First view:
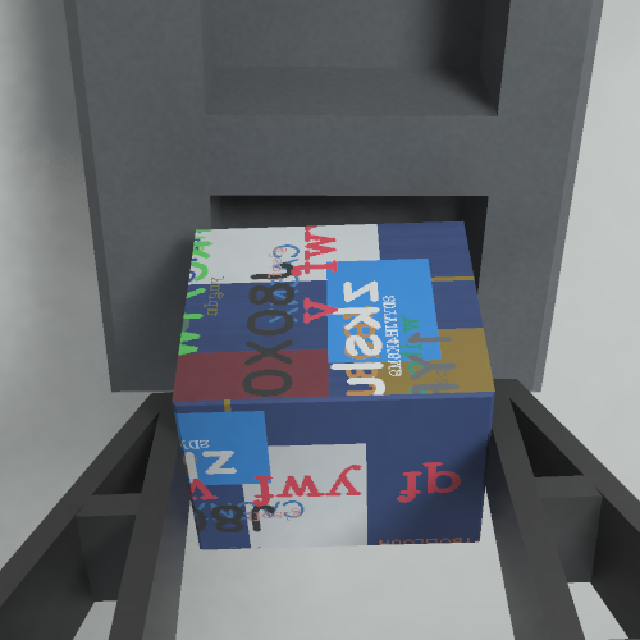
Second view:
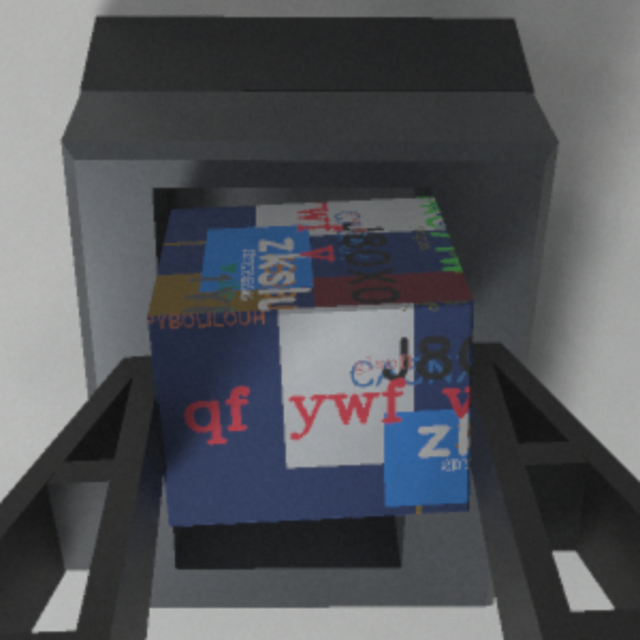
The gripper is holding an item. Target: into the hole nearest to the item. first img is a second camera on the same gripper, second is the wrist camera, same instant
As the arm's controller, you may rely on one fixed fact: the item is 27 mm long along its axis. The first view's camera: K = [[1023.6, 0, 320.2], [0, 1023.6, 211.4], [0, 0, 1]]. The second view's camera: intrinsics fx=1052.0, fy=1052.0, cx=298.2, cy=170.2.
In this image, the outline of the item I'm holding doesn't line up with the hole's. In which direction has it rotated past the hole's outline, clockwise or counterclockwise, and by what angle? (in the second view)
Counterclockwise, 3°.
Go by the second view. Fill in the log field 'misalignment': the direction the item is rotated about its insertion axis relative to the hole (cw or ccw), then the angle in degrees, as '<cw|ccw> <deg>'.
ccw 3
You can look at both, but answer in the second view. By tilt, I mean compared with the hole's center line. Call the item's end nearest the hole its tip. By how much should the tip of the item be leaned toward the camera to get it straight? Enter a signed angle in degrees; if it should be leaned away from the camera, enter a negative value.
7°
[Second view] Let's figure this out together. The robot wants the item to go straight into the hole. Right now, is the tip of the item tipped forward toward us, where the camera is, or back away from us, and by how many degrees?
Back away from us, 7 degrees.
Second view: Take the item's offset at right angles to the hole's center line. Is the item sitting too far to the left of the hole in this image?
No
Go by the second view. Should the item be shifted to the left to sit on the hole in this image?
Yes
